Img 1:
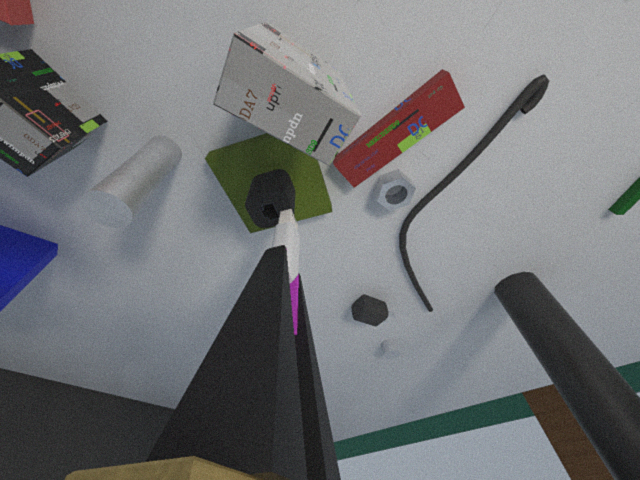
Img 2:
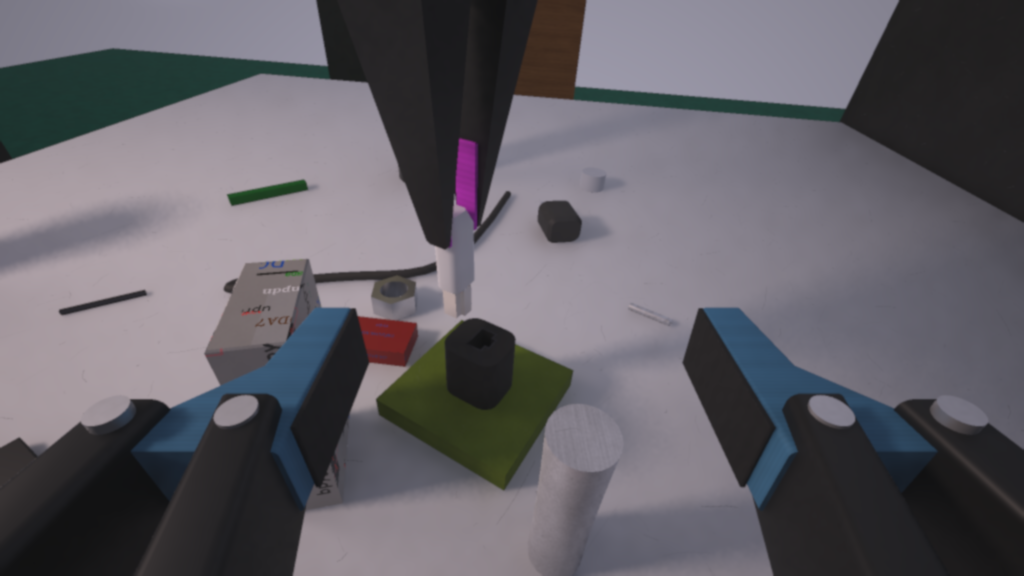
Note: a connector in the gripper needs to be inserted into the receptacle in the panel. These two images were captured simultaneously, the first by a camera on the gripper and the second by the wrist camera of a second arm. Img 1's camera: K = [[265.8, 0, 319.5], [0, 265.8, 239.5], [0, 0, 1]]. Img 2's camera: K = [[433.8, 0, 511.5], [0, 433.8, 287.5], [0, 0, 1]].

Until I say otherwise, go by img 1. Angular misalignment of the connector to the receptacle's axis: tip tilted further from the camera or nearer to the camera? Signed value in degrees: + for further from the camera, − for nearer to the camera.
2.3
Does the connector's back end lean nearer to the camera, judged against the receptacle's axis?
Yes
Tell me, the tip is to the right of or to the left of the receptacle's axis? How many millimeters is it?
11.7 mm right
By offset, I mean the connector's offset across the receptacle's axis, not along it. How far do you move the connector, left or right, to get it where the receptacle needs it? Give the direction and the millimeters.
11.7 mm left
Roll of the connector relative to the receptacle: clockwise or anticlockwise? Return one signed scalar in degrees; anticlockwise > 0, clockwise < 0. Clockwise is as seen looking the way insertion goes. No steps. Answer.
0.0
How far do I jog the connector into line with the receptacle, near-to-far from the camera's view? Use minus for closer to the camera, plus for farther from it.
+5.6 mm
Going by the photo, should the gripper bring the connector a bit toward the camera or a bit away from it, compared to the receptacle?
A bit away from the camera, 5.6 mm.
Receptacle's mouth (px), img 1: (271, 211)
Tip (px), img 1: (289, 217)
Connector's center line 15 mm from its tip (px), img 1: (287, 232)
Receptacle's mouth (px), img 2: (481, 339)
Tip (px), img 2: (458, 309)
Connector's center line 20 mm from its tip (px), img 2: (456, 273)
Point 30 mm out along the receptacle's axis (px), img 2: (482, 286)
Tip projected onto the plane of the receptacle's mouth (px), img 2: (458, 327)
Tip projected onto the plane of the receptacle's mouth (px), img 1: (290, 207)
